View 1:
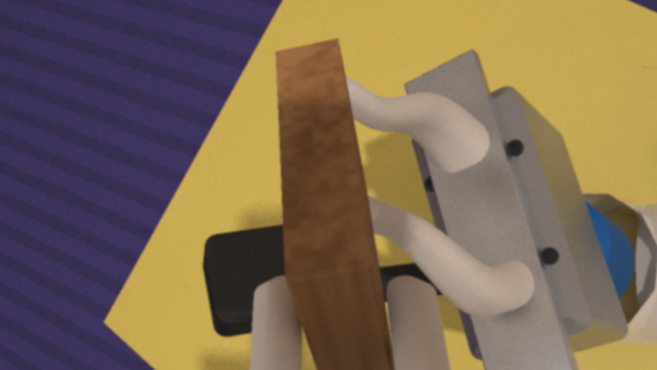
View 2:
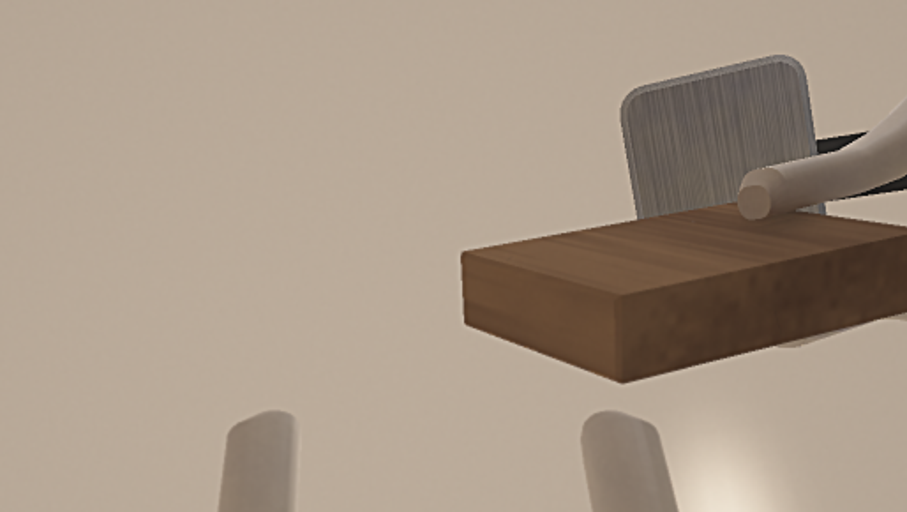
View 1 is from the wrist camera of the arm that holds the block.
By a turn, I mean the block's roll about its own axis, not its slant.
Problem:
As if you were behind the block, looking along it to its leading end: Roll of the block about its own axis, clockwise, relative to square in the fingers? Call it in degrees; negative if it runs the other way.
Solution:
-12
